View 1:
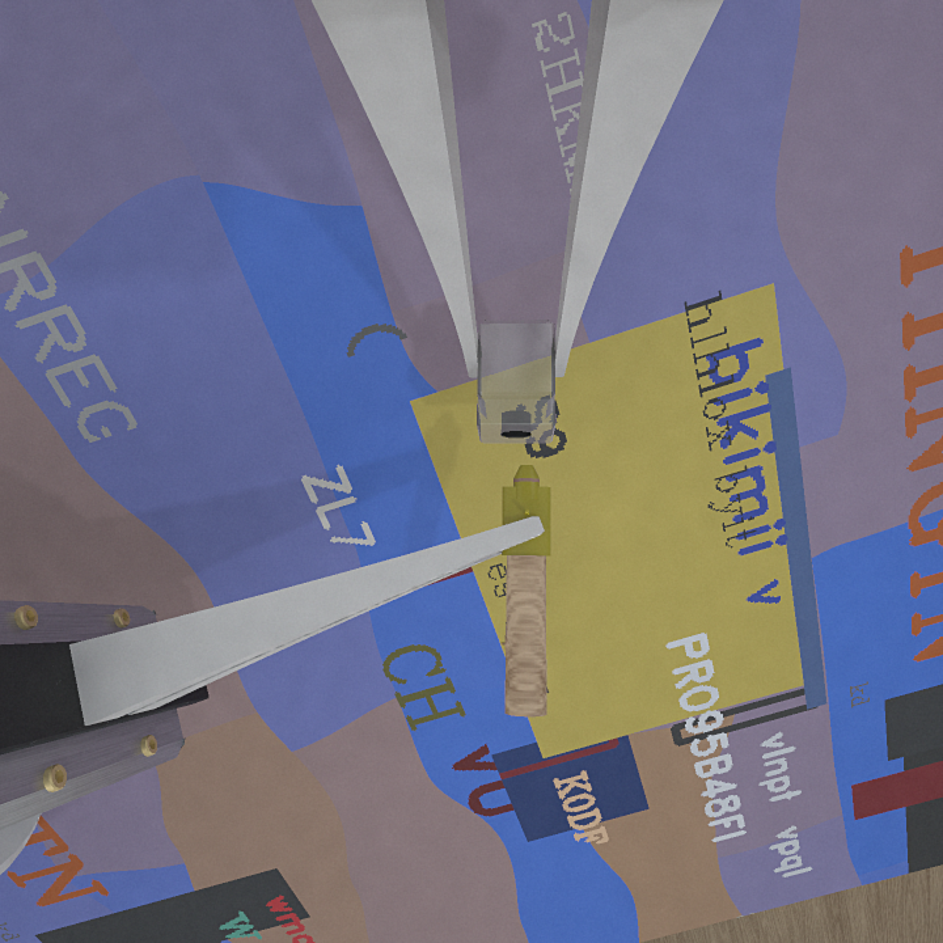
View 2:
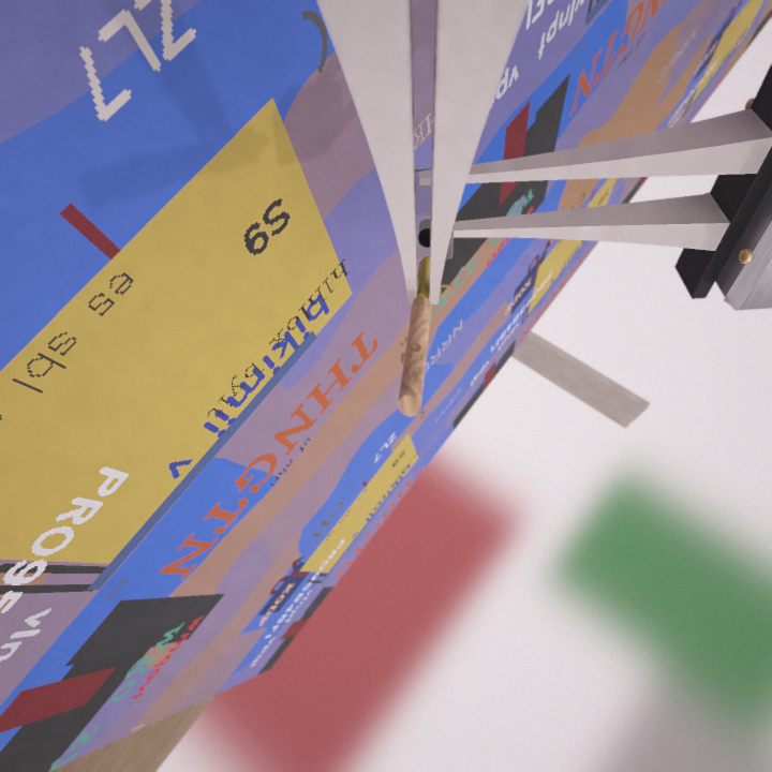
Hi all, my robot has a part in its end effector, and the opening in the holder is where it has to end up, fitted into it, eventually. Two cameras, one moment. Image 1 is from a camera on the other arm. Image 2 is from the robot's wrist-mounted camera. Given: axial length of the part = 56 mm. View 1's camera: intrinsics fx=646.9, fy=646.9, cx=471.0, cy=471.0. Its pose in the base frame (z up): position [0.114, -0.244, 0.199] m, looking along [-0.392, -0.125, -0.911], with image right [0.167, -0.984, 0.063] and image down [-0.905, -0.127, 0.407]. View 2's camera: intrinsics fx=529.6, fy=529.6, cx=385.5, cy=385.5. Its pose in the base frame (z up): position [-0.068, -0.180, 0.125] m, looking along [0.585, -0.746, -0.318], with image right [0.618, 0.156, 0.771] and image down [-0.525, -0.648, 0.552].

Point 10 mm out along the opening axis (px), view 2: [427, 258]
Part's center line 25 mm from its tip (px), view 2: [420, 317]
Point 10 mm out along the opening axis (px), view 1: [515, 475]
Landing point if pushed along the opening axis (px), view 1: [526, 434]

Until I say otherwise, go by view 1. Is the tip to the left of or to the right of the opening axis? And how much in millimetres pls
3 mm right

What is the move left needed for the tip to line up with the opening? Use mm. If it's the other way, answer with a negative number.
3
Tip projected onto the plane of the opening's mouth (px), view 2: [427, 244]
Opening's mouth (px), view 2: [427, 238]

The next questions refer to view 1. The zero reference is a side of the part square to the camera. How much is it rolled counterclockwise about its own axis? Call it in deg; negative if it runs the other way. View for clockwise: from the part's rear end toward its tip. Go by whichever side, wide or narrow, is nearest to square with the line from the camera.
-1.3
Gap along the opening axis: 8 mm

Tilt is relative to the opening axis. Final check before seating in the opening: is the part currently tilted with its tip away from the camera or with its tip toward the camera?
It is tilted with its tip 4.9° toward the camera.

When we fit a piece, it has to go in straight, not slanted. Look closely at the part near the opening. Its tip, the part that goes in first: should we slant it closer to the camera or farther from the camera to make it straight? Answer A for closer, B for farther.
B

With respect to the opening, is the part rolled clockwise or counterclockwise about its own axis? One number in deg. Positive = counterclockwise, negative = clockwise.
-0.4
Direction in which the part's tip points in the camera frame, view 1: [0.02, -0.99, 0.14]

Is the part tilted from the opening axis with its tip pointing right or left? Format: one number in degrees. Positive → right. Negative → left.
0.2
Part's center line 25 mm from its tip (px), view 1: [526, 573]
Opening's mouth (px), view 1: [516, 434]
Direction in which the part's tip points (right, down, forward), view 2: [0.13, -0.80, 0.59]
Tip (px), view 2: [427, 260]
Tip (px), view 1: [526, 465]
